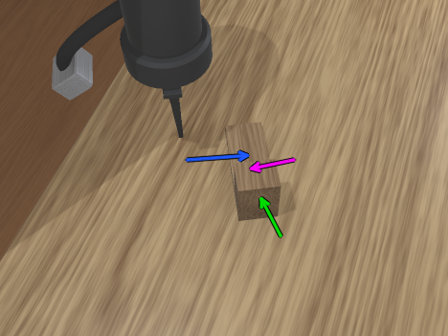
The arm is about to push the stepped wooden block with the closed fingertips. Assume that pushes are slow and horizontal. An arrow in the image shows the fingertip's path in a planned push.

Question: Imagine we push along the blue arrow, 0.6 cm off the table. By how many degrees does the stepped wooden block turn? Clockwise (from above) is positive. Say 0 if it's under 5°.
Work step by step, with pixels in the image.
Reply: The push goes from (187, 159) to (247, 155).
In the image, it goes mostly right.
The center of mass is at (253, 179). Projected to the push's height, it's at (253, 187).
The push's line passes above the center of mass.
Pushing right, above the center of mass, turns it clockwise.
Answer: 21
